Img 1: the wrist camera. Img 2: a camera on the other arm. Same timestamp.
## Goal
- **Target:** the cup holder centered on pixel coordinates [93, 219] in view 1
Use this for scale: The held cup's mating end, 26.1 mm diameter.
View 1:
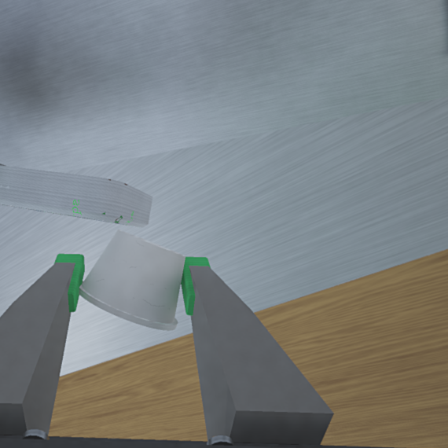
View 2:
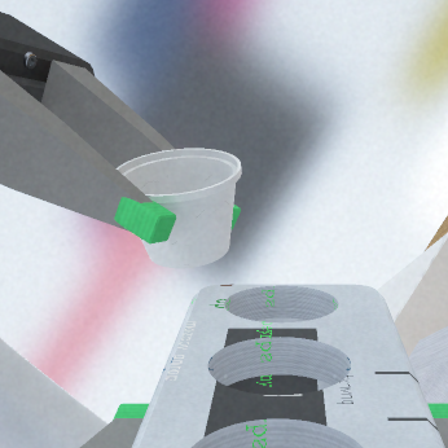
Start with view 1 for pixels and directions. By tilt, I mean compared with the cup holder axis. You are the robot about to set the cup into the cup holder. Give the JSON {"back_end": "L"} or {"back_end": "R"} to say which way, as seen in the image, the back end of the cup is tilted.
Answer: {"back_end": "L"}

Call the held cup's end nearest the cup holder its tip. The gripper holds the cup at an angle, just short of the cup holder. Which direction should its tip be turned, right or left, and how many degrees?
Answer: Left, 12 degrees

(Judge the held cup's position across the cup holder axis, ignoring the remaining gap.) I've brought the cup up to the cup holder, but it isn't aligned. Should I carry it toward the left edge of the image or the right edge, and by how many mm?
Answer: The left edge, 24.6 mm

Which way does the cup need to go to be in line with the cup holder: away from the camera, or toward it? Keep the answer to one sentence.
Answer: It needs to go away from the camera.

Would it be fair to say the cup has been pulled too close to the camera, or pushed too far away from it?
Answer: pulled

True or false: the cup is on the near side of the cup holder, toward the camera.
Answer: True
